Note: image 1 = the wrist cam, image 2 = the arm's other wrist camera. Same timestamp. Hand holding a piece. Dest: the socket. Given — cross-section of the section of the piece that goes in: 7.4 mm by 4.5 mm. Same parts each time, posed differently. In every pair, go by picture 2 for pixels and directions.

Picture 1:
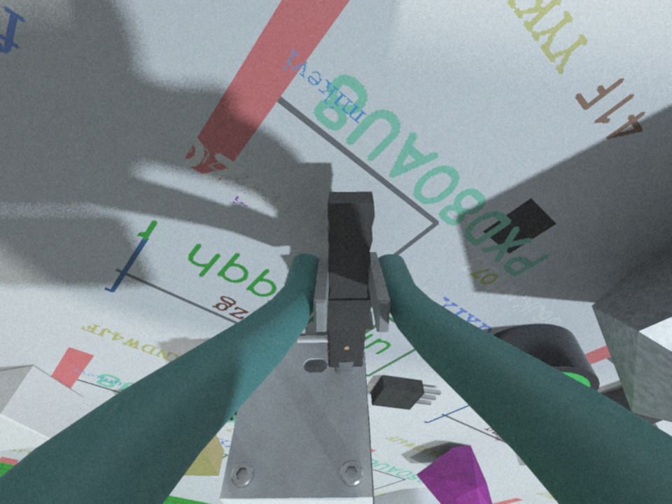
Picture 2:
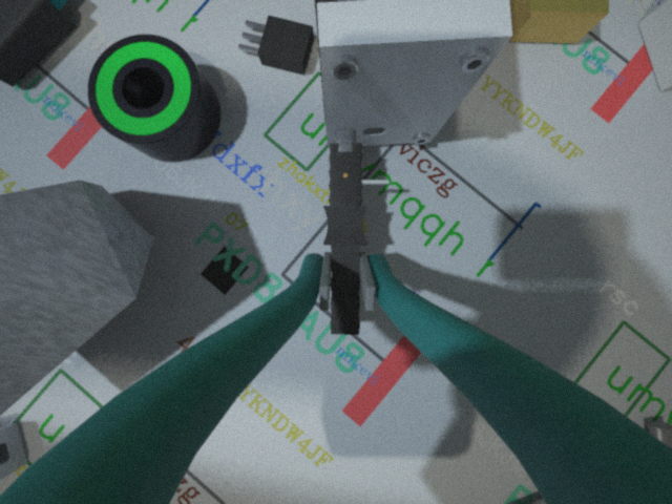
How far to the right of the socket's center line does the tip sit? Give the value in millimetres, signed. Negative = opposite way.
-10
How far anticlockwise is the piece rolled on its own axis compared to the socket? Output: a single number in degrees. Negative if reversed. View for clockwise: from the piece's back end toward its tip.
+2
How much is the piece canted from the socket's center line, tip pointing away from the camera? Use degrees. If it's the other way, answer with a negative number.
+1
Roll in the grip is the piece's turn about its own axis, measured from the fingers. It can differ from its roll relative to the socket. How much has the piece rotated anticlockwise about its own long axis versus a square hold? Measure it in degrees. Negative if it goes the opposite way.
+2
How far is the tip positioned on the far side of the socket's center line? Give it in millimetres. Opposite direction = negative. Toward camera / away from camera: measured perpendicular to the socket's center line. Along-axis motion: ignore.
-3
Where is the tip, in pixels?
(345, 131)
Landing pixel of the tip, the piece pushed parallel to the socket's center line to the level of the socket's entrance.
(345, 130)
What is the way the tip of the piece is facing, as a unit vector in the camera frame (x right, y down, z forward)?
[0.00, -1.00, 0.05]

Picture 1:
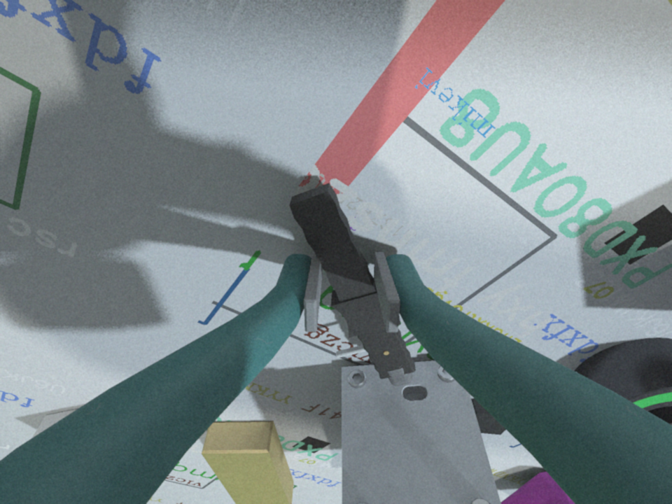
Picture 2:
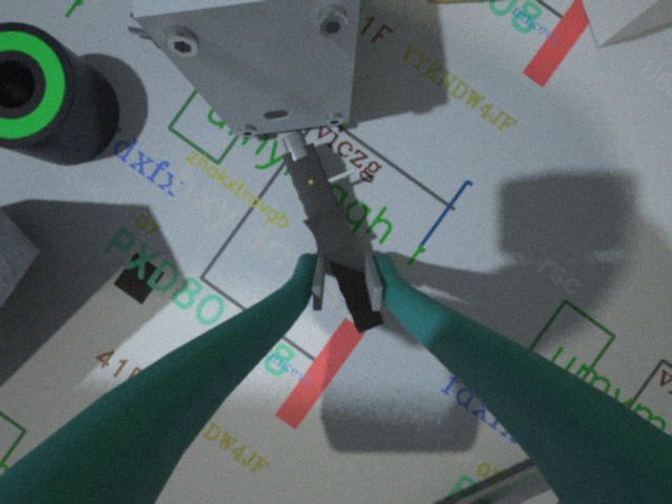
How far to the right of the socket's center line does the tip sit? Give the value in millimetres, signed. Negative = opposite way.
+4
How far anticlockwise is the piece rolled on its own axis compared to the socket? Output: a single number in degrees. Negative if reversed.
0
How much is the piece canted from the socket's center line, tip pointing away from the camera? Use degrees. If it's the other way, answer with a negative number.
-3
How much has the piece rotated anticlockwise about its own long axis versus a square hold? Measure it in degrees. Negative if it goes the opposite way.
-2
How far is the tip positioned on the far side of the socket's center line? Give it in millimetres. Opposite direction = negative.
0
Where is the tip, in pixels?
(291, 136)
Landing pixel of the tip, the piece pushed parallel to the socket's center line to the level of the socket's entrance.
(289, 115)
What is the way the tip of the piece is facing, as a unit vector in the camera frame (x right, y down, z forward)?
[-0.38, -0.92, -0.09]

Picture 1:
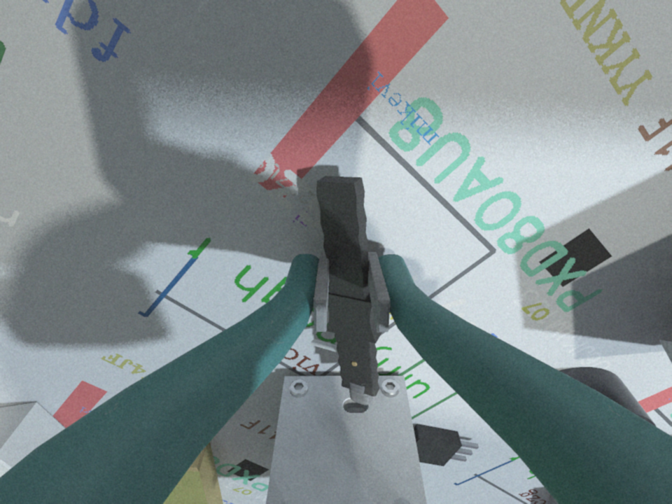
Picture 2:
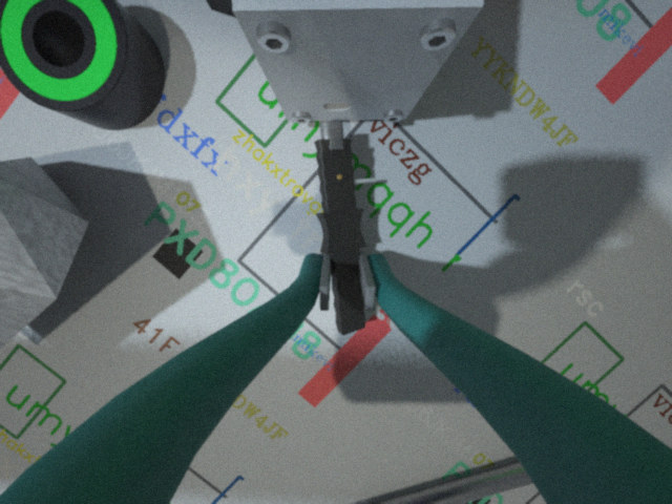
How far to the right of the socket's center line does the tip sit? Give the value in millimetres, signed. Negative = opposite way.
-2
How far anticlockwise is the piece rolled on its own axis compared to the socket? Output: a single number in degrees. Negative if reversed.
-26
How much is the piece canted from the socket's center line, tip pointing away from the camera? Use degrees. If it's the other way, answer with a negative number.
-5
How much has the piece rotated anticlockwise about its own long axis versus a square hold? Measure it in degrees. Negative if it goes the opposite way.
-26
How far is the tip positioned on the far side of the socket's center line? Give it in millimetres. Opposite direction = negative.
-1
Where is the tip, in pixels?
(331, 123)
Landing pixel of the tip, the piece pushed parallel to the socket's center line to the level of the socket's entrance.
(330, 106)
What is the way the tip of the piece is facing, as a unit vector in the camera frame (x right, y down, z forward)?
[-0.10, -0.97, -0.21]

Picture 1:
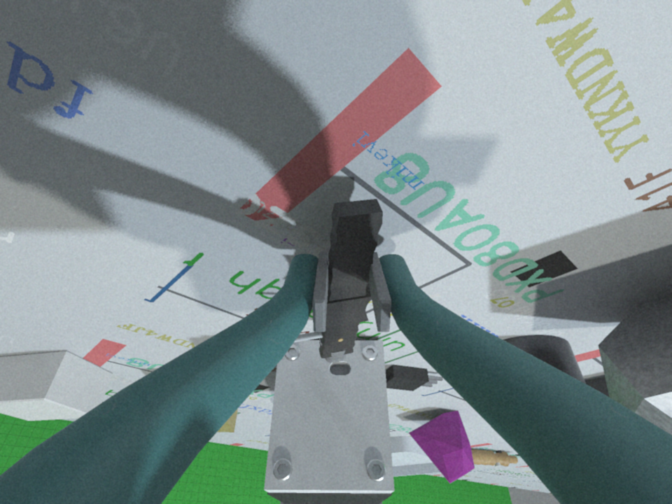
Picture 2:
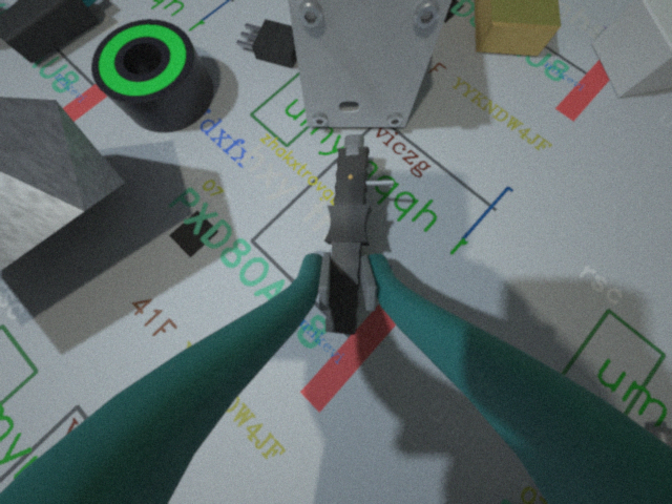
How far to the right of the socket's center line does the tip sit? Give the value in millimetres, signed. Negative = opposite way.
+2
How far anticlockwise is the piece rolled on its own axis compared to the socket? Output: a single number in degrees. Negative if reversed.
+13
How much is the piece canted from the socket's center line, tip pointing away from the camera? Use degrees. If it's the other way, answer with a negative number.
-3
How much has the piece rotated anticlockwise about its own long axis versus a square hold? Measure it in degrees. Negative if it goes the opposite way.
+14
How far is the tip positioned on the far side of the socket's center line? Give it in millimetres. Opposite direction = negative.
-1
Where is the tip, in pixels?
(354, 137)
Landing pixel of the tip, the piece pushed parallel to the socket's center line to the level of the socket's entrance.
(354, 105)
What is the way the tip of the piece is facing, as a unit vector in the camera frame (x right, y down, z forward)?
[0.08, -0.99, 0.15]
